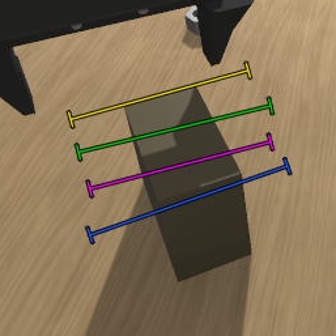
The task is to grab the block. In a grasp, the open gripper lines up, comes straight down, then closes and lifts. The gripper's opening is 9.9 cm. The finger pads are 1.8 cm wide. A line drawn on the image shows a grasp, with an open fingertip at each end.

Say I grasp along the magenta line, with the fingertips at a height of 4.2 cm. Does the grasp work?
Yes.
